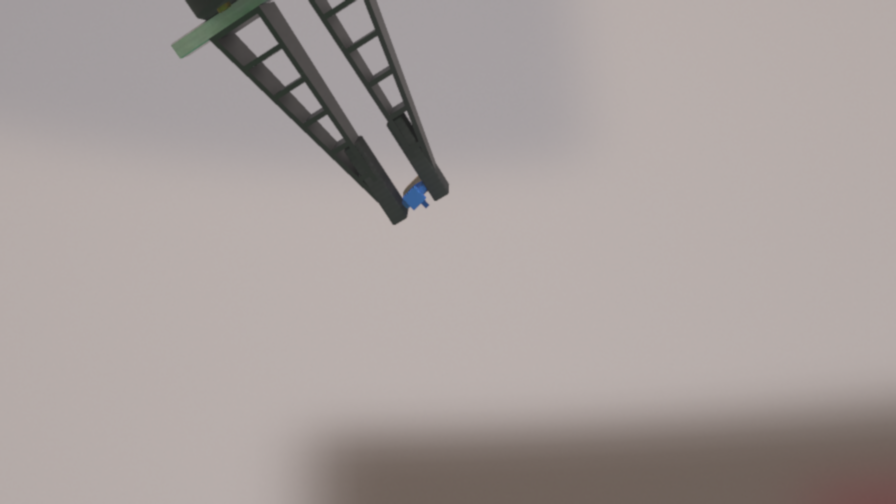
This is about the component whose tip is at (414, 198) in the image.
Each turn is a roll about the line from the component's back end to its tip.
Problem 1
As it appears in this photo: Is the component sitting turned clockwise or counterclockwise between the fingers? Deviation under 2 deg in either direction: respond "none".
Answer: counterclockwise
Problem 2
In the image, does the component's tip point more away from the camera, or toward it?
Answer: toward
